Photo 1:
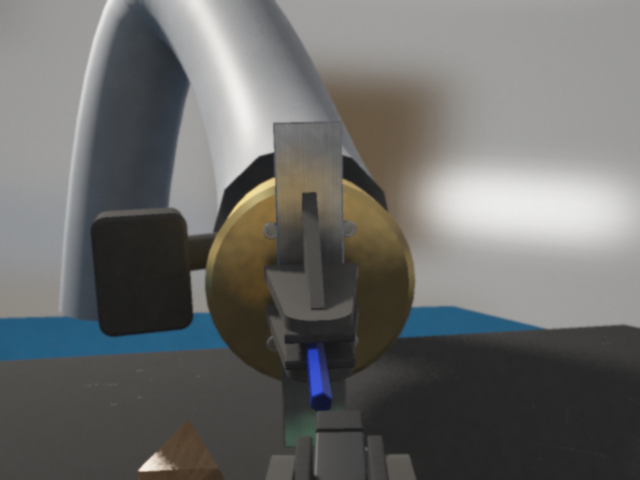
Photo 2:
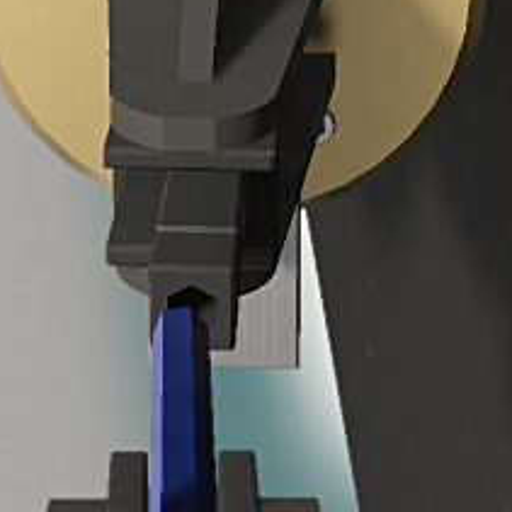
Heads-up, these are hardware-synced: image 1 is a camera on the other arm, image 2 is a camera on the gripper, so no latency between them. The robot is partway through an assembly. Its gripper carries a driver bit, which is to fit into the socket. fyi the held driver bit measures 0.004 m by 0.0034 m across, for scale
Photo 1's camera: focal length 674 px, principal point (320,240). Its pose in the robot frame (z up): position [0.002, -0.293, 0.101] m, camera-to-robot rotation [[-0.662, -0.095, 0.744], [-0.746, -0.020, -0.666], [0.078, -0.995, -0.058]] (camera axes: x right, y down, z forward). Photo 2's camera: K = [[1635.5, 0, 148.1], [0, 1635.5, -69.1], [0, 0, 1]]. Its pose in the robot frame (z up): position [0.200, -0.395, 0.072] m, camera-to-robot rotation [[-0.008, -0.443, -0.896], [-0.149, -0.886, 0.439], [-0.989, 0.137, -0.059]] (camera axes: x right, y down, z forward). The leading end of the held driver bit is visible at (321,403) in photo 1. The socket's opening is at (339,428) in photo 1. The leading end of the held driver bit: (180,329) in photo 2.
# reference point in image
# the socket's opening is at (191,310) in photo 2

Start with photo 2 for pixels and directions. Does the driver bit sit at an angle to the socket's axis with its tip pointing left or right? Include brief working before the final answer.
Tip at (180,329)
20 mm back along its center line: (182,485)
If it were straight, that would be at (156,504)
The difference has a component of 23.8 px right
At about 17.13 px/mm, that's 23.8 / 17.13 = 1.4 mm
Its tail end leans asin(1.4 / 20) = 4° that way, so its tip points left
Answer: Left

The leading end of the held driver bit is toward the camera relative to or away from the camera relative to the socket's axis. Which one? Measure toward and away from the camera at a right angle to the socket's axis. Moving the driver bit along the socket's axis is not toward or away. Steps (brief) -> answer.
Photo 2: tip at (180,329), socket at (191,310)
Photo 1: tip at (321,403), socket at (339,428)
Let g be the gap along the axis, d the offset away from photo 2's camera, and s the offset to the right in photo 2
s ≈ -0.6 mm
In photo 2 it looks 1.4 mm out along the axis: 0.5 g + 0.87 d = 1.4
In photo 1 it looks -3.0 mm across the axis (right is positive): 0.99 d + 0.13 s = -3.0
Solving: g = 7.9 mm, d = -3.0 mm
Answer: Toward

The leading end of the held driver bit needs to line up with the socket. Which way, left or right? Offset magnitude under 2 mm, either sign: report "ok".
ok

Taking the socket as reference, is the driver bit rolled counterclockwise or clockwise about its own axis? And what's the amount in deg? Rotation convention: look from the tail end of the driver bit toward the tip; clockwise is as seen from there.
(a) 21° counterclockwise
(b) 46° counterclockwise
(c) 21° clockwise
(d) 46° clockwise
c

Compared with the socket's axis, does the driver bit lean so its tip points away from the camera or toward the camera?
Away

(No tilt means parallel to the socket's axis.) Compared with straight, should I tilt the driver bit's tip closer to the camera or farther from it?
Closer to the camera.
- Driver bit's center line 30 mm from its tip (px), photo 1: (314,347)
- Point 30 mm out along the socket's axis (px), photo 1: (338,352)
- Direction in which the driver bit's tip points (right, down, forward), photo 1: [0.05, 0.16, -0.99]
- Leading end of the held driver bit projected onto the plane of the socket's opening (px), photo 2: (188,274)
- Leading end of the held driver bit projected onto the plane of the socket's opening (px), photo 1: (320,427)
